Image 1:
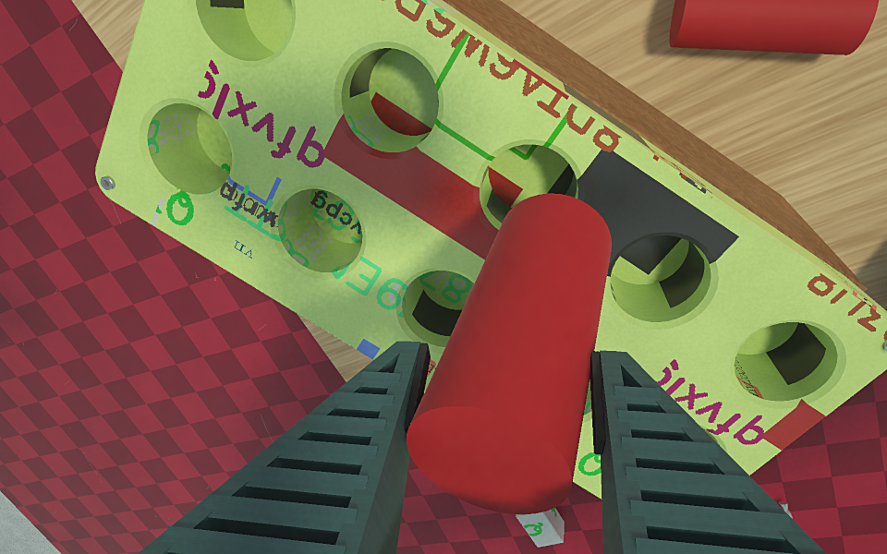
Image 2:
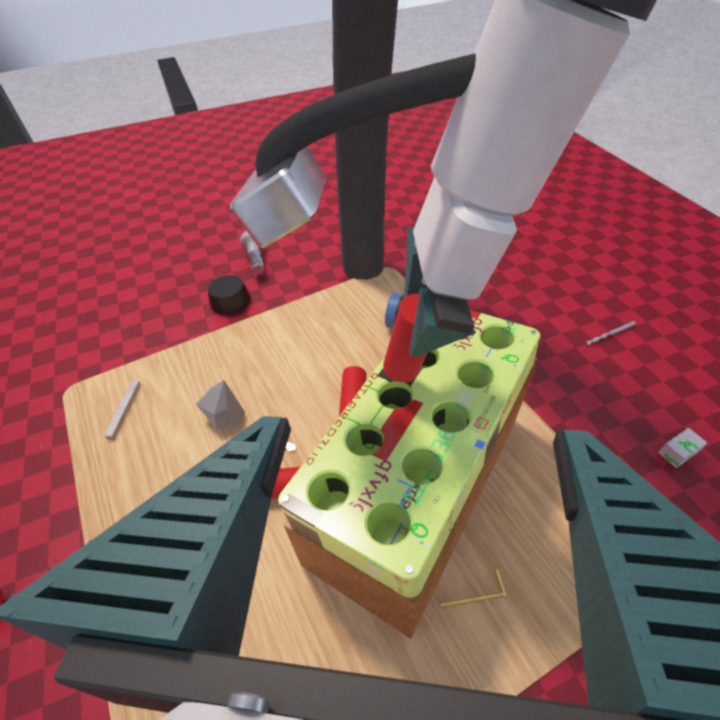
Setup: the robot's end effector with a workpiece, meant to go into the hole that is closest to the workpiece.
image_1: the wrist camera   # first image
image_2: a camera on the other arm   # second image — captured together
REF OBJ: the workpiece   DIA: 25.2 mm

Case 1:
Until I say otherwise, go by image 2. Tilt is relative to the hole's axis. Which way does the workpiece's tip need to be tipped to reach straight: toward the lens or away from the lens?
Toward the lens, by 10°.
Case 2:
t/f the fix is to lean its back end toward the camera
false
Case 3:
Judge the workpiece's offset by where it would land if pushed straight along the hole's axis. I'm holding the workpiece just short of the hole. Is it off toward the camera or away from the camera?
It's off away from the camera.
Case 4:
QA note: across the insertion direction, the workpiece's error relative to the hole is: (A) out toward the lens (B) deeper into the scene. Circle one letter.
B
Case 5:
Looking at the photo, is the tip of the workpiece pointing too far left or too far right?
It's pointing too far left.
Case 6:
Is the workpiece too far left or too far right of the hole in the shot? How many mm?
Right, 5 mm
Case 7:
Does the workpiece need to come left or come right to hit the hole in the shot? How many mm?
Left, 5 mm
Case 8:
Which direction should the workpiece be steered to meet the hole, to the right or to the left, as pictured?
It should be steered to the left.
